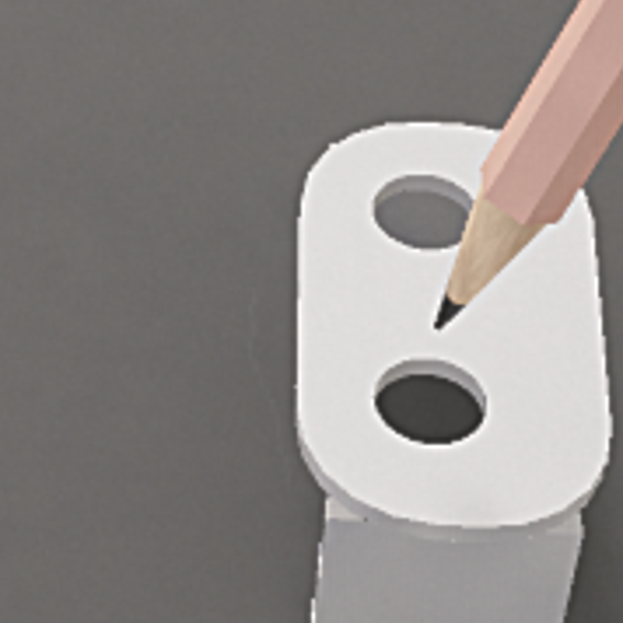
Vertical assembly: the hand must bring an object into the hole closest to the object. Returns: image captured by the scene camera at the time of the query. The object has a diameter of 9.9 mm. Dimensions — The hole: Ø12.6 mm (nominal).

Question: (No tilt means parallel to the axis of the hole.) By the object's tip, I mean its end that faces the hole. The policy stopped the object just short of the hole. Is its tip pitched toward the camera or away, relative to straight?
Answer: Its tip is pitched toward the camera.

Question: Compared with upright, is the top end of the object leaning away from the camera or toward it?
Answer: away

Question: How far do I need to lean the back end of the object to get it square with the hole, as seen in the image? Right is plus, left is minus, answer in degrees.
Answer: -18°

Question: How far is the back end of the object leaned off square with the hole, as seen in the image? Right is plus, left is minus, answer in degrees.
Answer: 18°
